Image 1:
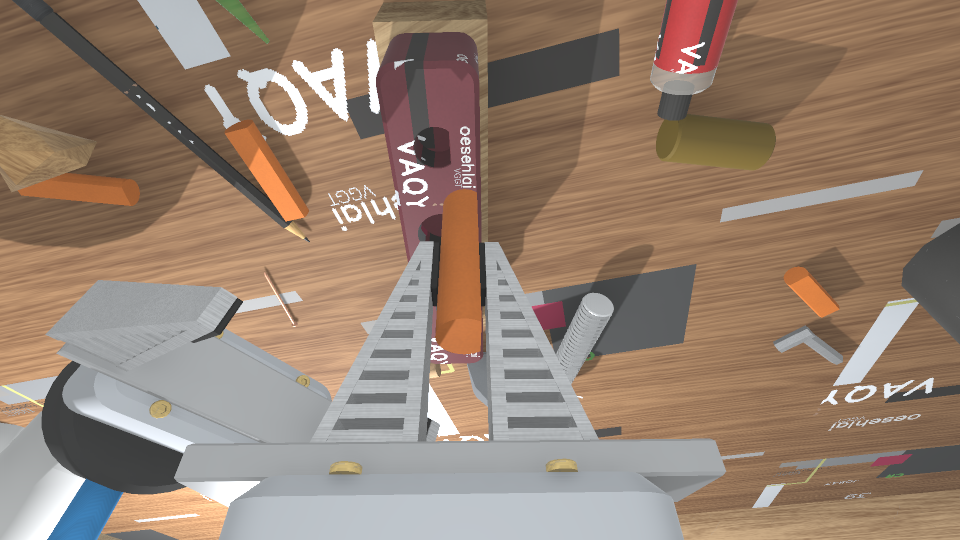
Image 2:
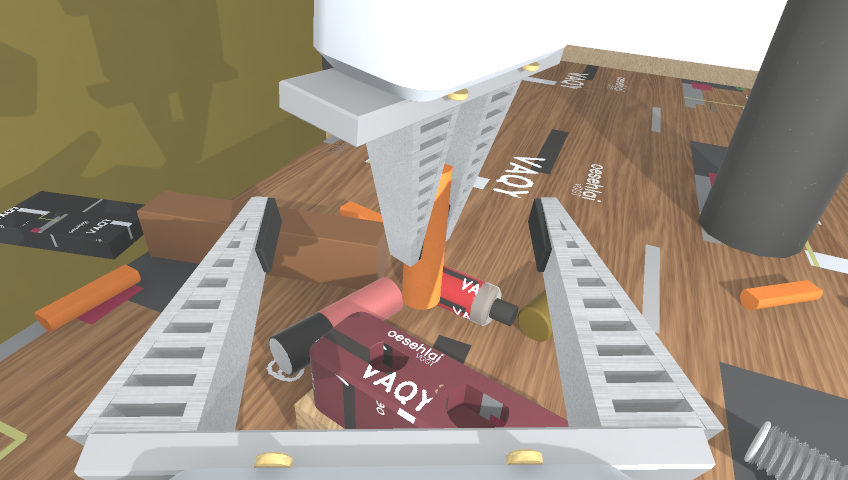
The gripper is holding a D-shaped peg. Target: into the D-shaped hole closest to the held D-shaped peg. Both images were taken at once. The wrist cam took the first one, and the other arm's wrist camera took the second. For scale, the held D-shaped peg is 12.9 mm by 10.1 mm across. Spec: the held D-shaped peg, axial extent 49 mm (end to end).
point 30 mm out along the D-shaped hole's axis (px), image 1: (430, 200)
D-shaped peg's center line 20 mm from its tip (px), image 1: (464, 251)

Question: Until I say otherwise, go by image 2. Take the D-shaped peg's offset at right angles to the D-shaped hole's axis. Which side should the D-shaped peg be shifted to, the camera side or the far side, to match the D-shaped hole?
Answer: The camera side, 4 mm.

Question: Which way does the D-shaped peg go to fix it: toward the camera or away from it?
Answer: Toward the camera, 4 mm.
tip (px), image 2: (421, 296)
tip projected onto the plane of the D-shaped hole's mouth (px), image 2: (417, 349)
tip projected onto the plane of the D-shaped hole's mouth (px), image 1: (464, 164)
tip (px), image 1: (464, 207)
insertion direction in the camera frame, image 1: [-0.02, -0.71, 0.71]
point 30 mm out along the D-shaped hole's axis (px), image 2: (389, 291)
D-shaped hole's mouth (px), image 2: (388, 356)
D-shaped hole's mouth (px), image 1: (436, 148)
